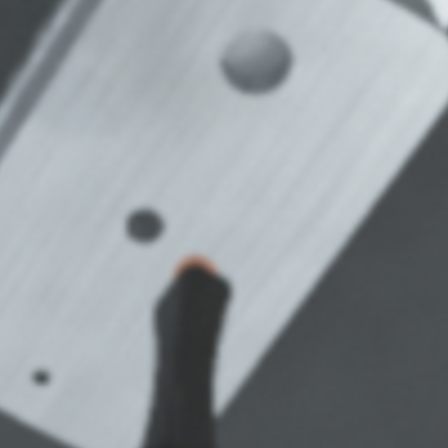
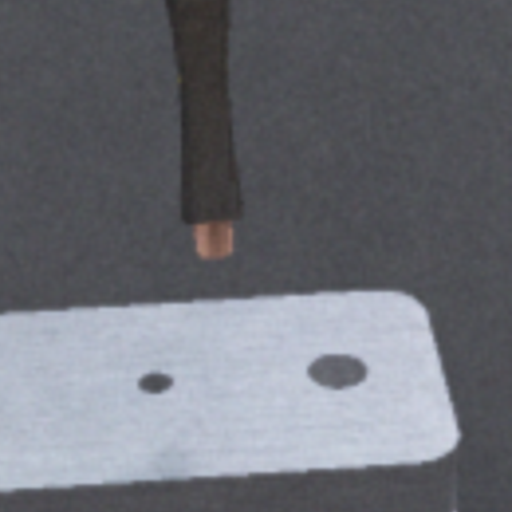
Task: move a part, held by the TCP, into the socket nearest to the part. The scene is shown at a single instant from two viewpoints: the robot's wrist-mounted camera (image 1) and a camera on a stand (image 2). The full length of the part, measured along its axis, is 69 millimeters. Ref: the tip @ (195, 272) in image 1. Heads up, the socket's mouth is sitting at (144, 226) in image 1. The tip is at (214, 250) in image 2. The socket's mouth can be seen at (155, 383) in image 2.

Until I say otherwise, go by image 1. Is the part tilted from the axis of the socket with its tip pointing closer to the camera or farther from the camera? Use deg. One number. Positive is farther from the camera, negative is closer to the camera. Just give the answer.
0

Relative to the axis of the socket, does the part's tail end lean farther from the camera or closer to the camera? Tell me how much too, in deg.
0°

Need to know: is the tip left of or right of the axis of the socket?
right

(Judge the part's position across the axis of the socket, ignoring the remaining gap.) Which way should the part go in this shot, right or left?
It should go left.

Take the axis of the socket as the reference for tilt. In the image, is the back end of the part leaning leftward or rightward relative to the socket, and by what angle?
Leftward, 4°

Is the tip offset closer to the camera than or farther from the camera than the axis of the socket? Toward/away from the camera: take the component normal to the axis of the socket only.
closer

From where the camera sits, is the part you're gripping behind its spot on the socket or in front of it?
In front

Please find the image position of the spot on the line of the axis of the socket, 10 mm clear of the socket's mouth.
(143, 268)

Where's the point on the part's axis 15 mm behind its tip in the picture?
(187, 351)

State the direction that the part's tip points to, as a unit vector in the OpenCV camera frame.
[0.11, -0.33, 0.94]

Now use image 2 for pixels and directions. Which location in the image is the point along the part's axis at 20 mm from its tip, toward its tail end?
(205, 110)

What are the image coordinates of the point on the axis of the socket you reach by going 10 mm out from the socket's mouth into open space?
(153, 322)

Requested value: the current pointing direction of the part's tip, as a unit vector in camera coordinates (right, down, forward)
[0.06, 0.81, 0.58]

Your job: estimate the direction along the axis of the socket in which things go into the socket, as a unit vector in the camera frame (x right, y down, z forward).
[0.02, 0.77, 0.63]

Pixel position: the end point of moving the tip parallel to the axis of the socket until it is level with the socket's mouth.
(217, 385)

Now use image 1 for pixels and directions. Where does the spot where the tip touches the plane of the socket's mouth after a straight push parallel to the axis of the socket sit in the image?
(191, 179)
